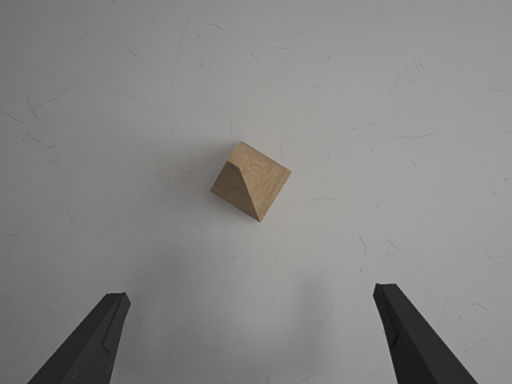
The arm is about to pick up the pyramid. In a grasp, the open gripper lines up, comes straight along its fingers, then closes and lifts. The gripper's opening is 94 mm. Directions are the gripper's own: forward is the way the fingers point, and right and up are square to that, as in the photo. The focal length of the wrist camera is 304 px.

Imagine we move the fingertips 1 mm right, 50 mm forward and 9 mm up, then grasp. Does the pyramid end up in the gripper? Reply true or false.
false
